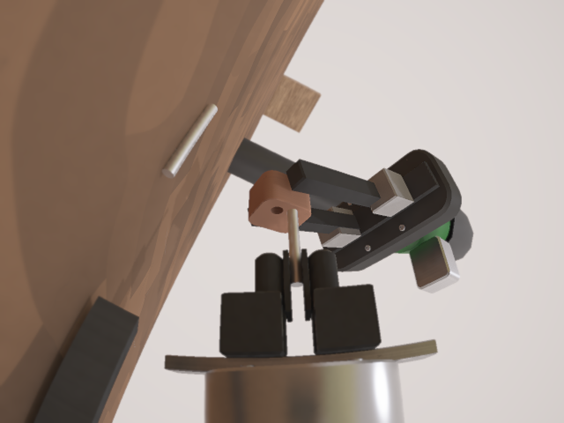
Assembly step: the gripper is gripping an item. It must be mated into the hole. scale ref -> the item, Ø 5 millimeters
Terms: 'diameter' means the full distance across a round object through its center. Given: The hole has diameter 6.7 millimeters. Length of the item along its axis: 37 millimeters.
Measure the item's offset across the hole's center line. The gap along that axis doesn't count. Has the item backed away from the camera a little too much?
No
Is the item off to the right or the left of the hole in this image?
The right
